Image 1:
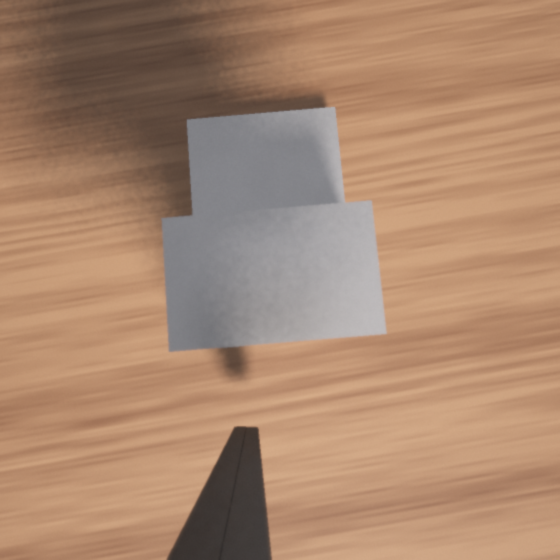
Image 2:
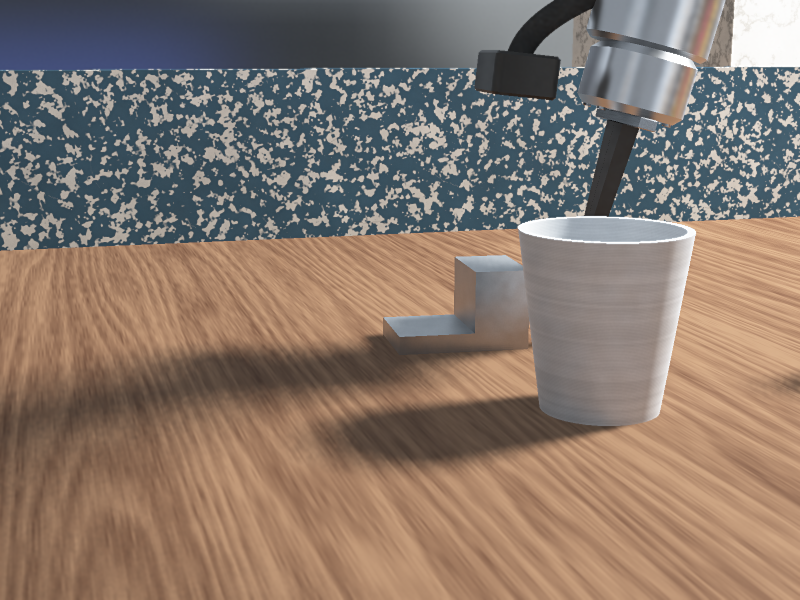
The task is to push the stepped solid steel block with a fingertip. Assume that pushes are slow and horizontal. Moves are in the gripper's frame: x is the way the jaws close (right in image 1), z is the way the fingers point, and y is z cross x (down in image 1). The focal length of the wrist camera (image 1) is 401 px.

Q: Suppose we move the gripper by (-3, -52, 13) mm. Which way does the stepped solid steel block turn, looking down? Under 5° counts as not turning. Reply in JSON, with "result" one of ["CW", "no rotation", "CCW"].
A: {"result": "CW"}

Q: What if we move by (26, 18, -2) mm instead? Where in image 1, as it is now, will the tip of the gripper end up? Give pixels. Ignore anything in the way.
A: (335, 496)

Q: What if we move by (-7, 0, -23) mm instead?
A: (205, 486)

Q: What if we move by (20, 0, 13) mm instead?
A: (314, 414)
